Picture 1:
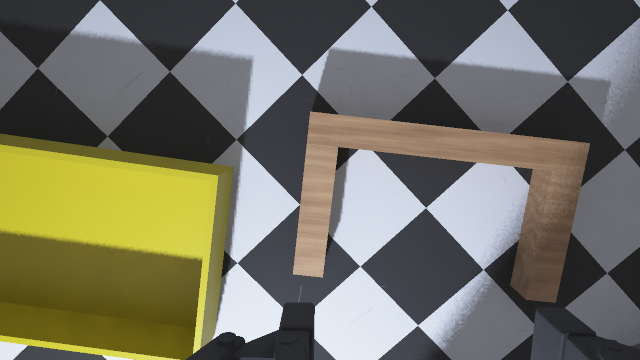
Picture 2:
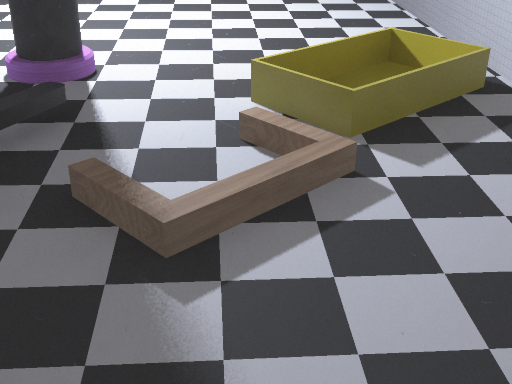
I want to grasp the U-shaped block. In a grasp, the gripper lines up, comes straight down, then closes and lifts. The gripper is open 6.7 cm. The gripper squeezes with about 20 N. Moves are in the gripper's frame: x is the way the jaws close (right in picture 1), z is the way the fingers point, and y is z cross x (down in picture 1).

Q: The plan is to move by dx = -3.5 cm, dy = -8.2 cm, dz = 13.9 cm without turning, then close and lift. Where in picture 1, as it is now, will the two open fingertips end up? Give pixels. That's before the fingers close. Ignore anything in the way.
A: [264, 87] and [373, 89]

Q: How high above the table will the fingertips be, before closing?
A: 1.1 cm

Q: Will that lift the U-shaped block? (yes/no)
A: no
